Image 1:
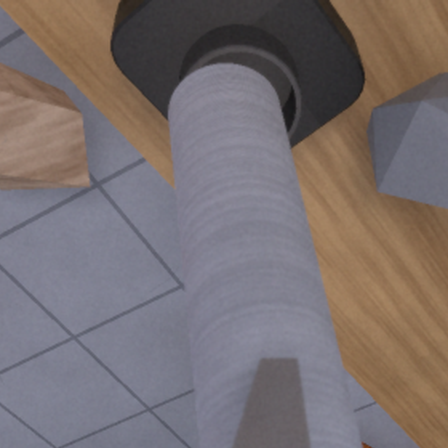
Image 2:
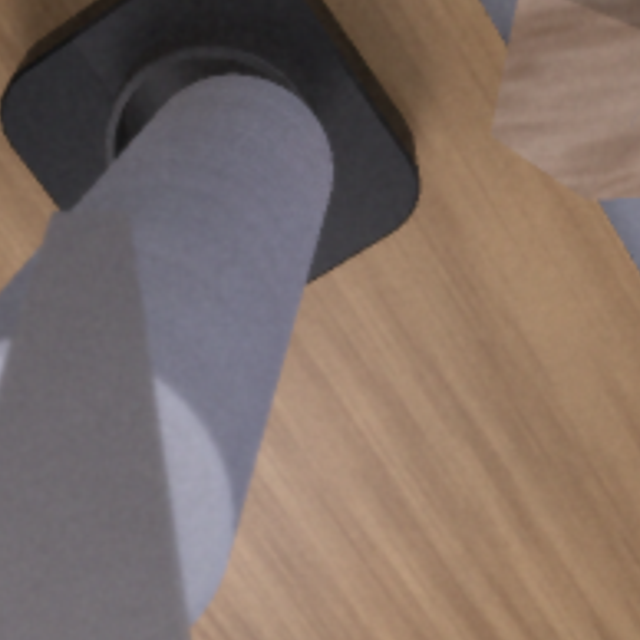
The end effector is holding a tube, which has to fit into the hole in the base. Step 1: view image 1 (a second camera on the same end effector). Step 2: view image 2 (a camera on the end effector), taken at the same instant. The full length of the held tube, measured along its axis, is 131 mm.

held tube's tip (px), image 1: (225, 115)
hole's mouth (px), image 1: (240, 107)
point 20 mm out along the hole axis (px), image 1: (243, 143)
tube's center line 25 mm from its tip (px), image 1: (234, 172)
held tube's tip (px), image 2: (235, 171)
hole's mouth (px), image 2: (210, 150)
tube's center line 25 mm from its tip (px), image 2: (214, 209)
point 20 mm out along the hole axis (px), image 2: (201, 192)
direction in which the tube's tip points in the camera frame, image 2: [0.16, -0.28, 0.94]
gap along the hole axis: 6.4 mm
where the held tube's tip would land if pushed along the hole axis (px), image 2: (237, 158)
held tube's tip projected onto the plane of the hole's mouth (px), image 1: (224, 104)
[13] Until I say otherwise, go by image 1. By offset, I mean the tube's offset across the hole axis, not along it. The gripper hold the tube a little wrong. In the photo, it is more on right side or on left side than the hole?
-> Left side
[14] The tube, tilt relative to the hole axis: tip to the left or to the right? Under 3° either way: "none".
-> left
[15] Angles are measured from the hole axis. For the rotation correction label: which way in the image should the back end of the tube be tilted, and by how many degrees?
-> Left, 4.4°
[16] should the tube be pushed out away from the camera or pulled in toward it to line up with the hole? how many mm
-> pushed out away from the camera, 1.0 mm
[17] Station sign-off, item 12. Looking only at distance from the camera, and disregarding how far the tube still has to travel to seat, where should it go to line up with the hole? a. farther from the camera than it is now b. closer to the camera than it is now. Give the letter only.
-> a
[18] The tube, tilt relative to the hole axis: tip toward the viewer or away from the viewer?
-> toward
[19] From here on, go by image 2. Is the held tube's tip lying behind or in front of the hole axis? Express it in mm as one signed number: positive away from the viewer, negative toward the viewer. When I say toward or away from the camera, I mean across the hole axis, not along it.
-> 0.4
